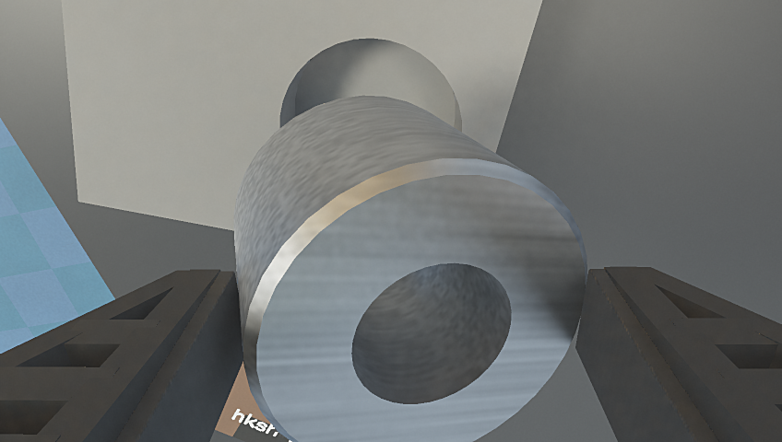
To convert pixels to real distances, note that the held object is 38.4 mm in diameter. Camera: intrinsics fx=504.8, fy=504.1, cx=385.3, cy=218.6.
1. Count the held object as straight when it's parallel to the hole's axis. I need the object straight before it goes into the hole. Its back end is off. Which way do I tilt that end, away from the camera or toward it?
Away from the camera.

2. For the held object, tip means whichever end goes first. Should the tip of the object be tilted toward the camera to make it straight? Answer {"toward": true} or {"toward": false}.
{"toward": true}

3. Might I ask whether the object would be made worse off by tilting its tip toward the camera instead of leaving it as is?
No

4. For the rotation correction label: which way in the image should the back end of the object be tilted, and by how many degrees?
Left, 19°

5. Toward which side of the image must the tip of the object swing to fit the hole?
Right

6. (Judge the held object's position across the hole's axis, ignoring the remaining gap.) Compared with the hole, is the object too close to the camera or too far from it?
Too far

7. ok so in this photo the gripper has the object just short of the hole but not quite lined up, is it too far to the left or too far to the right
too far to the right

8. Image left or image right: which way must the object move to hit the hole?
Image left

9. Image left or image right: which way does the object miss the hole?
Image right
